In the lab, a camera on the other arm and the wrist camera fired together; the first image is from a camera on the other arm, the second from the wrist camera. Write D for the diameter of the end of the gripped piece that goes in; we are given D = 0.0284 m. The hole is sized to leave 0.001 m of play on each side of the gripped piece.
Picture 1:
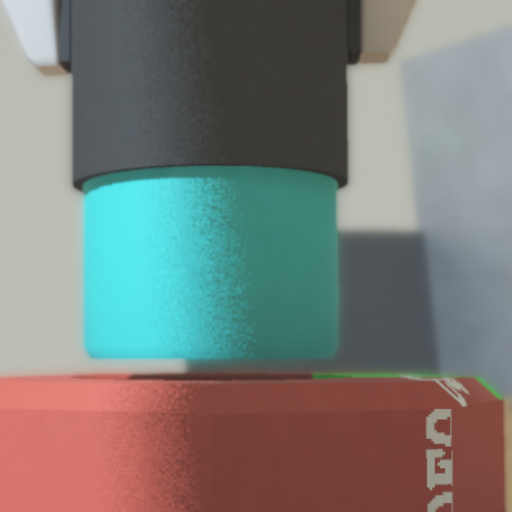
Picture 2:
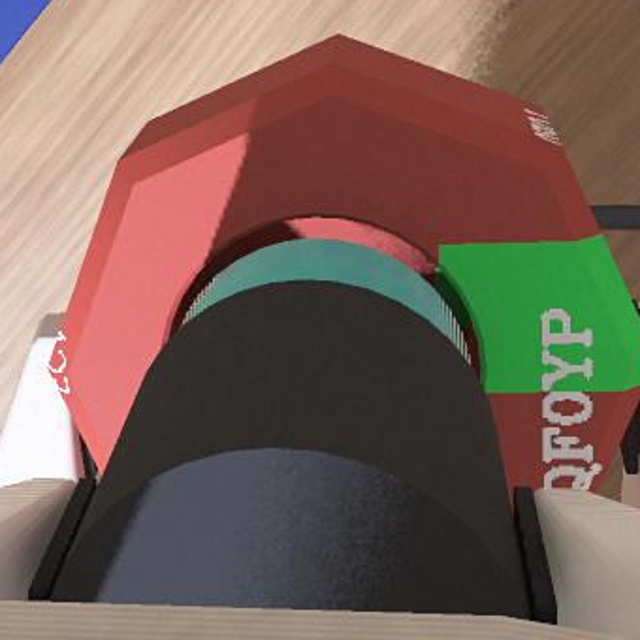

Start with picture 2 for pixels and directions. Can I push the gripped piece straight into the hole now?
Yes. It's lined up and straight, so slide it straight in.
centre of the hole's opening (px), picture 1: (210, 376)
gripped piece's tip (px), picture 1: (210, 358)
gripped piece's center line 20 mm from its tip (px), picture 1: (209, 180)
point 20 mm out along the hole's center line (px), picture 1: (209, 197)
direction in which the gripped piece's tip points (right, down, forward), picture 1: [0.00, 1.00, -0.05]
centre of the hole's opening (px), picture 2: (321, 371)
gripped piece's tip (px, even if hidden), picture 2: (320, 378)
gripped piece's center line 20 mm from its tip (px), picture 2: (310, 460)
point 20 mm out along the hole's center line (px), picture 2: (311, 451)
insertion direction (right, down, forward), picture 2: [0.14, -0.22, 0.97]
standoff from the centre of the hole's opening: 2.0 mm
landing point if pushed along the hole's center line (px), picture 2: (321, 371)
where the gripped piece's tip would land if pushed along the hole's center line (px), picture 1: (210, 376)
